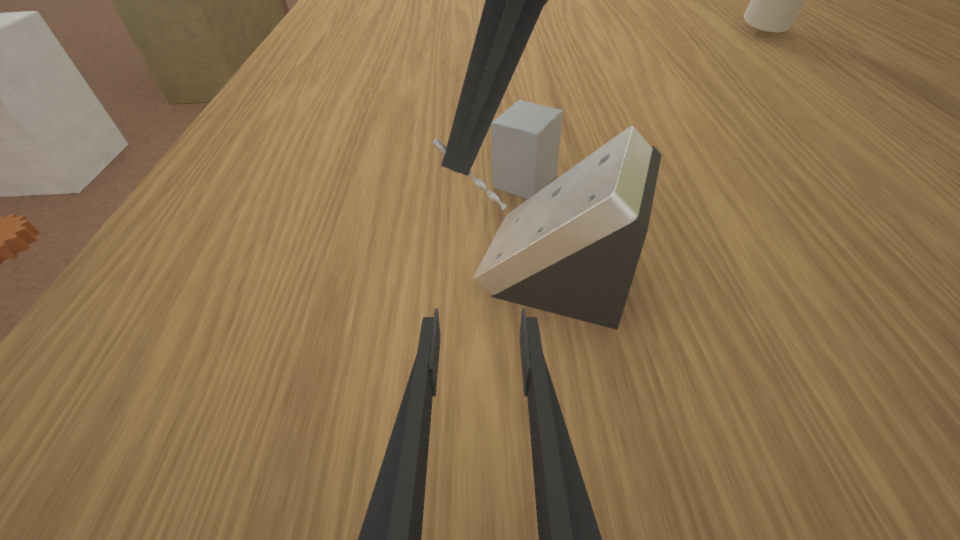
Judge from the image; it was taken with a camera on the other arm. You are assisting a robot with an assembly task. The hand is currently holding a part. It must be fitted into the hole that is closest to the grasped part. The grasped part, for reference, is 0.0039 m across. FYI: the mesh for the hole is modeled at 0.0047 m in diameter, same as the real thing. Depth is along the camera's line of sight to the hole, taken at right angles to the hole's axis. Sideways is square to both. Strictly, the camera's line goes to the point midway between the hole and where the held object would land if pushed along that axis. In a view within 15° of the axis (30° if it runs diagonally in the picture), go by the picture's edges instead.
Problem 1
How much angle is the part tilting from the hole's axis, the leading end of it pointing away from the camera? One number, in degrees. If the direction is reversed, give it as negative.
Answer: 0

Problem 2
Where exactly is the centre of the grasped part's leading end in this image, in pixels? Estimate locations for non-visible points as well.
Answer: [504, 207]

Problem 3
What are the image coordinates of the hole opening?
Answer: [517, 219]

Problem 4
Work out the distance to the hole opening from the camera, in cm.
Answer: 24.5 cm

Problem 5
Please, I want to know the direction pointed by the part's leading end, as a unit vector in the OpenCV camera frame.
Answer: [0.72, 0.63, 0.27]

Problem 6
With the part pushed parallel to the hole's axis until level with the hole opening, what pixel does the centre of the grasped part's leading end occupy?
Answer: [517, 219]

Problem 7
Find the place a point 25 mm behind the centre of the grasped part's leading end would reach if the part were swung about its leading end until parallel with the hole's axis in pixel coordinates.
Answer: [470, 175]

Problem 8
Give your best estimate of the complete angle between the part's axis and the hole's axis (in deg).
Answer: 0
